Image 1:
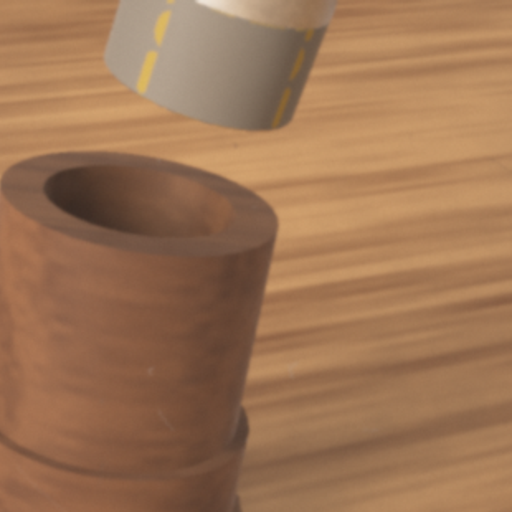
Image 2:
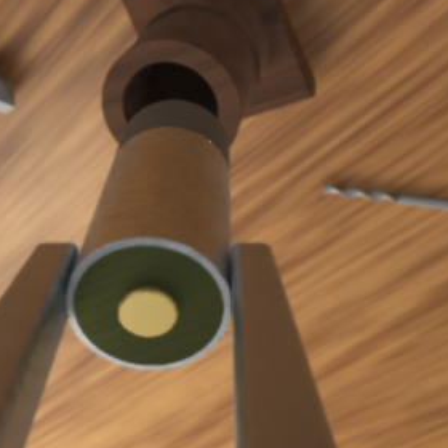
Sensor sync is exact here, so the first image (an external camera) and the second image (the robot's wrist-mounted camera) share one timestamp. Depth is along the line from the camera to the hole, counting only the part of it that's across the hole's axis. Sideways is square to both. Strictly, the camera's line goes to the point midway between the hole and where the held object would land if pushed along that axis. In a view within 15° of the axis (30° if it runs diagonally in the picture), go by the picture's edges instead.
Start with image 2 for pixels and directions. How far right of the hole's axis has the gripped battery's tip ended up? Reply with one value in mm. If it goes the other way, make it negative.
+6.4

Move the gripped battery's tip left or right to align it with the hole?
left

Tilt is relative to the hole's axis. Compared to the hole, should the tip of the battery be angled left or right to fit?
Right.

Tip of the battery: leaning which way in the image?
Left
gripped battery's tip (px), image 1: (198, 86)
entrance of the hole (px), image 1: (139, 199)
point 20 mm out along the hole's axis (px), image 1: (162, 58)
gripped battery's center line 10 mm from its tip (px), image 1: (223, 14)
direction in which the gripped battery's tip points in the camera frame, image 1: [-0.29, 0.81, 0.52]
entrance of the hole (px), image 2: (169, 108)
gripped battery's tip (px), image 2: (175, 148)
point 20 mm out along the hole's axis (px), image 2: (148, 142)
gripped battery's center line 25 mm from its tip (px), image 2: (164, 211)
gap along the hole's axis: 18.0 mm
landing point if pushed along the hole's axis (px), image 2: (191, 117)
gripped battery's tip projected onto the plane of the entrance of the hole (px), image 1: (176, 215)

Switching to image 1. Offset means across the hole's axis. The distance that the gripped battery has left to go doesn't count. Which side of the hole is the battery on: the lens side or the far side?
the lens side

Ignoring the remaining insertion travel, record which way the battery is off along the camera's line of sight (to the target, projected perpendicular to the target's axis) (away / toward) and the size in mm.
Toward, 3.8 mm

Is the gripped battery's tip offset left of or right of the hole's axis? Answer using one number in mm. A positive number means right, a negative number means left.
+5.3

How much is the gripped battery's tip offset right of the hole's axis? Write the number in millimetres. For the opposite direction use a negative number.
+5.3
